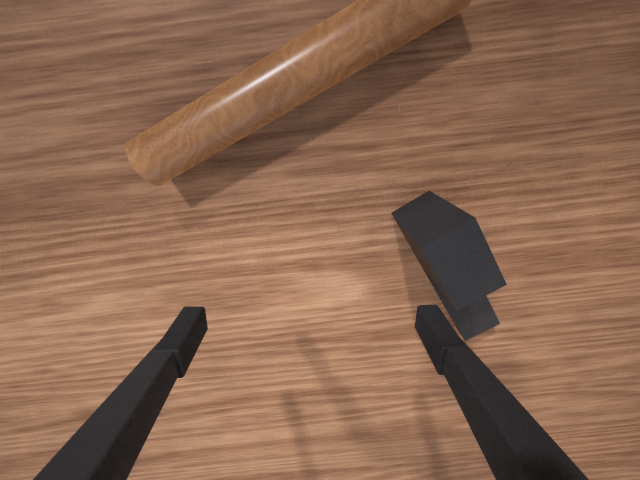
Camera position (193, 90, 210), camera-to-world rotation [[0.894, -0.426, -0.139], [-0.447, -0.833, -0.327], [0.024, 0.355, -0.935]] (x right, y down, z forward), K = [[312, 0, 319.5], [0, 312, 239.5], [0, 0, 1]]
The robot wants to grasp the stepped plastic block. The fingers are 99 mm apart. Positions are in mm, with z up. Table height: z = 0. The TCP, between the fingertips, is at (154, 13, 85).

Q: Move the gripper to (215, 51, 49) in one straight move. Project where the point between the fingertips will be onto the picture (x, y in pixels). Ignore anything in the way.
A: (383, 174)

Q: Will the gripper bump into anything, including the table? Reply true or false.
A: true

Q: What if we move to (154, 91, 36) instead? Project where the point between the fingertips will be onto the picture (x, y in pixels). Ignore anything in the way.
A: (246, 155)

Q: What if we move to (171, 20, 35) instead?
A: (332, 249)

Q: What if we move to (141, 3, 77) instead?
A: (299, 332)

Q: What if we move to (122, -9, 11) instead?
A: (286, 297)
